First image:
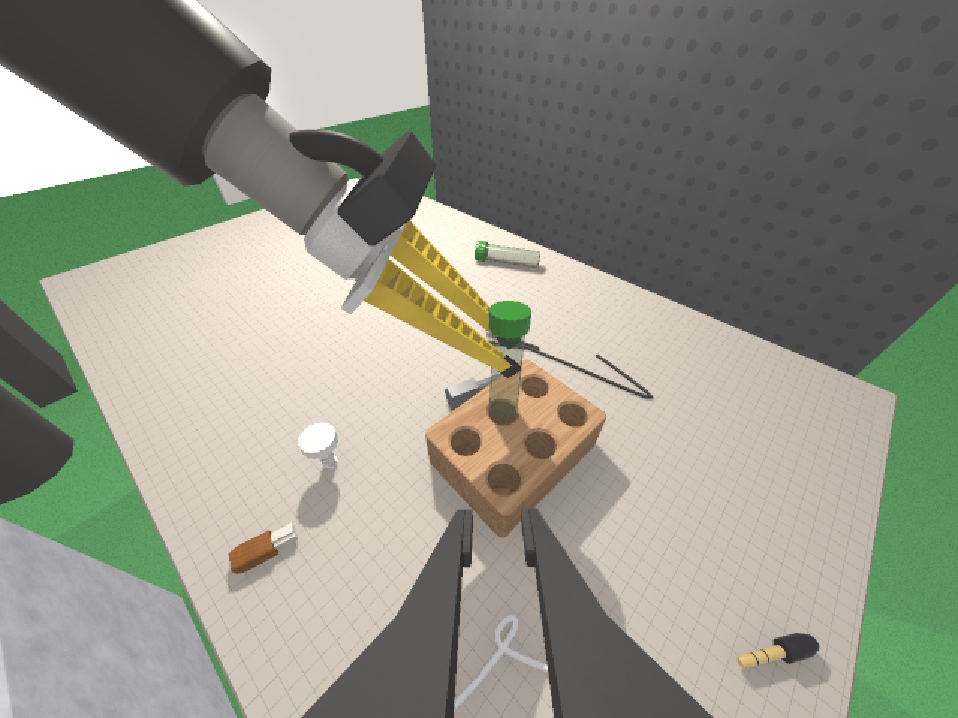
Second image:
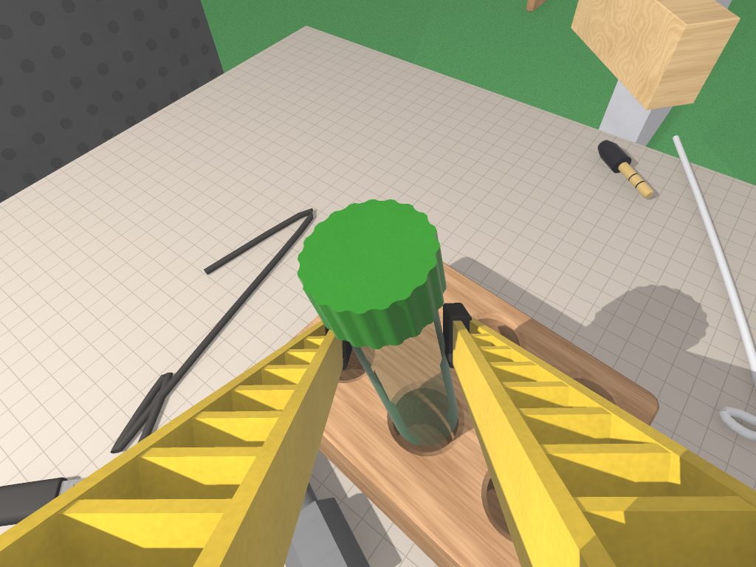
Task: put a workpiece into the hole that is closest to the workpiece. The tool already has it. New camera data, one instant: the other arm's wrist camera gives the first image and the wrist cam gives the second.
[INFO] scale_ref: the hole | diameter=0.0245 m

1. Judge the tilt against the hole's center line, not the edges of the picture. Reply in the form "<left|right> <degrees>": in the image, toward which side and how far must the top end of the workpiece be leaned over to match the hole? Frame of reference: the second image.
right 9

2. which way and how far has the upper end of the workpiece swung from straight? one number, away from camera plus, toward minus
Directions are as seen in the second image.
-2°

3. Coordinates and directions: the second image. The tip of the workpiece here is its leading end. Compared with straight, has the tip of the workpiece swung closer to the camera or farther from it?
farther

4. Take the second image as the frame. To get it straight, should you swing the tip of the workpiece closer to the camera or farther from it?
closer
